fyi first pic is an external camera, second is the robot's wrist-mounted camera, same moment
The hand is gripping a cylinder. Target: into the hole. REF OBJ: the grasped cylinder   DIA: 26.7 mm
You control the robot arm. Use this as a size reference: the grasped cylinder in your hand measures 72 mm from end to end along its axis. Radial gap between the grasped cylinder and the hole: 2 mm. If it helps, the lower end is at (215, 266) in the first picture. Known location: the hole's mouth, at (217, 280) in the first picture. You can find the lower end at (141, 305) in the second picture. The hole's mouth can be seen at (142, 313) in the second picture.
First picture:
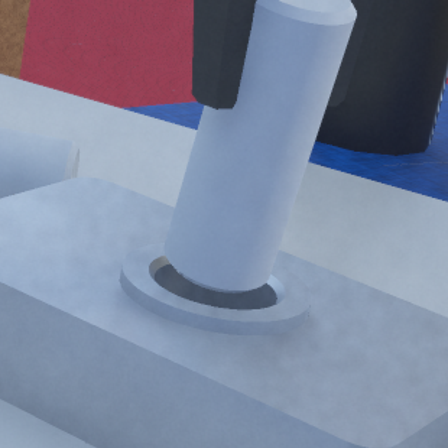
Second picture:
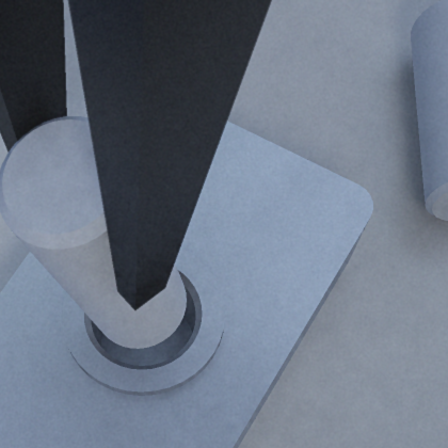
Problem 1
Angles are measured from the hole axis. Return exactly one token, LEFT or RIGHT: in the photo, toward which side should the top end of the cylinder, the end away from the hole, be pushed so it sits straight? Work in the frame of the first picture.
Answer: LEFT

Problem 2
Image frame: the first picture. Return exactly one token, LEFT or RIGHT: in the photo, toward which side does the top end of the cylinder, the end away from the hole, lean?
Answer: RIGHT

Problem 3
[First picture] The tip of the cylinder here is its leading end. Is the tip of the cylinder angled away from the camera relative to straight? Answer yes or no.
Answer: yes

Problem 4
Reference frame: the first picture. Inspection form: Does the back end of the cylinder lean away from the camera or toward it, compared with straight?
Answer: The back end leans 8° toward the camera.

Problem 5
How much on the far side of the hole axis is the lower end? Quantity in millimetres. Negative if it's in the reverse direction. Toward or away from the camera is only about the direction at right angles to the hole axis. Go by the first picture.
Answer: 0

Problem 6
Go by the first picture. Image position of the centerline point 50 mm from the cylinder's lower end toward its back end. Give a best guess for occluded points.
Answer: (272, 81)

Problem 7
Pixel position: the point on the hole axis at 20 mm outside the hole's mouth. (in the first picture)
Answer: (232, 203)

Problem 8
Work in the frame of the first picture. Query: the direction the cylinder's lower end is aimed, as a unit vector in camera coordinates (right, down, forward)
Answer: [-0.23, 0.81, 0.54]

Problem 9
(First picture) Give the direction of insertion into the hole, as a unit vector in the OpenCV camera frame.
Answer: [-0.17, 0.89, 0.41]

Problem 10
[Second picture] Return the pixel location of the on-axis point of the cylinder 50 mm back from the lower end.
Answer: (93, 228)

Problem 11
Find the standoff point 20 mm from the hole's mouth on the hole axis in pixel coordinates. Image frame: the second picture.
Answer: (138, 283)

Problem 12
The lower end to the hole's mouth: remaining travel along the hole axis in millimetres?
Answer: 3 mm

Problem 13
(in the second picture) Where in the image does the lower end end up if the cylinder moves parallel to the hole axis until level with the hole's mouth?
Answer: (141, 309)

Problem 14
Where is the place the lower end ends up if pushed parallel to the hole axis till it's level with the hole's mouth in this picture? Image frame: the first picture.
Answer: (212, 279)

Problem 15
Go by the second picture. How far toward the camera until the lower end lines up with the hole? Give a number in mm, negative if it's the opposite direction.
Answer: 1

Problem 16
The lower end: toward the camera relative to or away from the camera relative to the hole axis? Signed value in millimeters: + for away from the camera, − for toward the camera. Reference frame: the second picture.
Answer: 1
